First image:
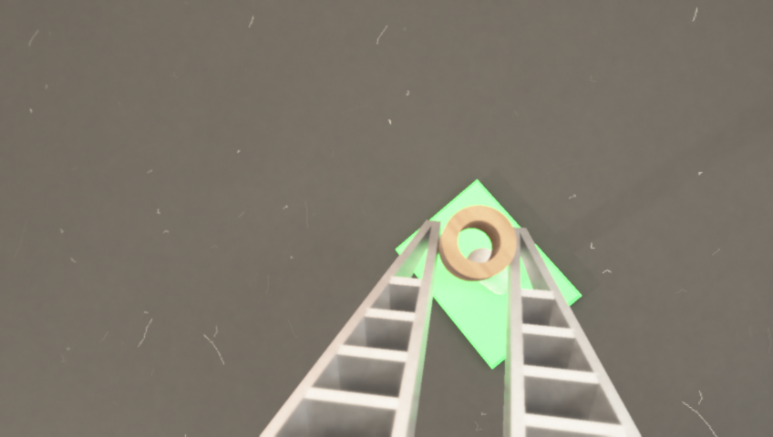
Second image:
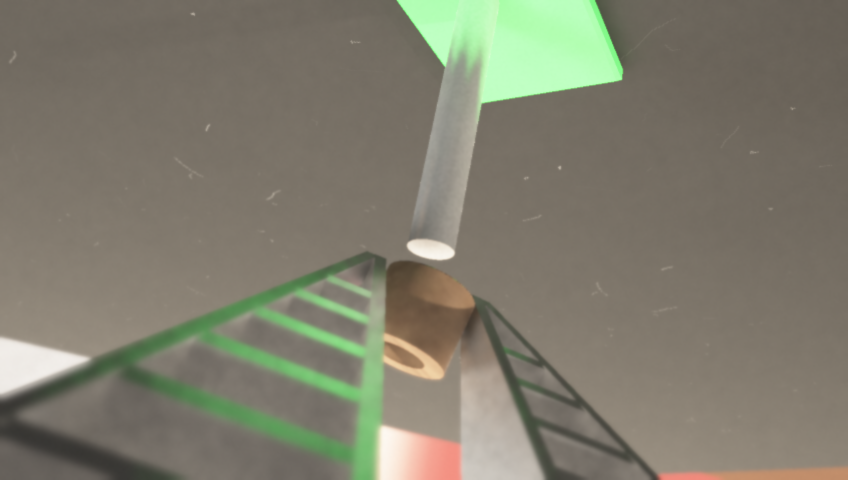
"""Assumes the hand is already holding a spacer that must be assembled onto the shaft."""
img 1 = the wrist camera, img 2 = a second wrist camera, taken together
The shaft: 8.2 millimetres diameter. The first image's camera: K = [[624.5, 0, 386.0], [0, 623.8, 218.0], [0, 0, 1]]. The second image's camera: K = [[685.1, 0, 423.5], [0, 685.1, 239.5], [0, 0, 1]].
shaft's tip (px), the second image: (430, 249)
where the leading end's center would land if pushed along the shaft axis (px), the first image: (474, 250)
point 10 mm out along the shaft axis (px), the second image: (419, 304)

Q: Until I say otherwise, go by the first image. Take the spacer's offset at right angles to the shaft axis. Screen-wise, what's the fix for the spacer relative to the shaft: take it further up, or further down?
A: Take it further down on the screen.

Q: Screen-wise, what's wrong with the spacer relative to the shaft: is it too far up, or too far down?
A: It's too far up on the screen.
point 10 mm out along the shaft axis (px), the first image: (477, 259)
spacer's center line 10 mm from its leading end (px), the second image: (407, 336)
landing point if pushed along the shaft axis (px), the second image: (436, 258)
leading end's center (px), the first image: (471, 248)
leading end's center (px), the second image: (431, 286)

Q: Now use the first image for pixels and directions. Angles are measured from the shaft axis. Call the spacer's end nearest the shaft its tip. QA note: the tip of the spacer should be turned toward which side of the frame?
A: Right

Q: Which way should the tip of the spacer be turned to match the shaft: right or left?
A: Right
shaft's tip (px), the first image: (481, 263)
